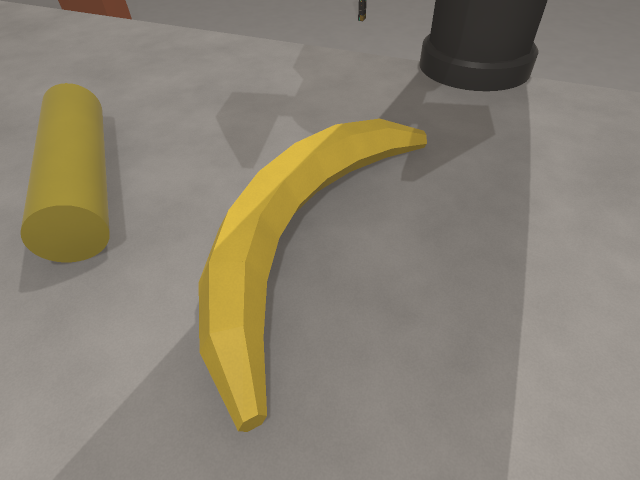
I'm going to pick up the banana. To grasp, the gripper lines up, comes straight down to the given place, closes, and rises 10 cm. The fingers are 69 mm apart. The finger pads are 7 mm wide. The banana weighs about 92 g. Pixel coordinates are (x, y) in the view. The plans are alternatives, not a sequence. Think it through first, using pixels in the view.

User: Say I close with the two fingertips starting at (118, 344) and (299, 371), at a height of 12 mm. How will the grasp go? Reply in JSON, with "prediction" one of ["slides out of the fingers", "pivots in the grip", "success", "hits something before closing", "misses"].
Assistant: Way in: clear.
The fingers overlap it by 8 mm from their tips.
They meet a corner or a slope.
That's too steep for friction to hold.
Answer: {"prediction": "slides out of the fingers"}

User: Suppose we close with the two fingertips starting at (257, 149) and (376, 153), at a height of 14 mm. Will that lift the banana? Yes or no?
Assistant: Way in: clear.
The fingers overlap it by 11 mm from their tips.
They meet a corner or a slope.
That's too steep for friction to hold.
Answer: No
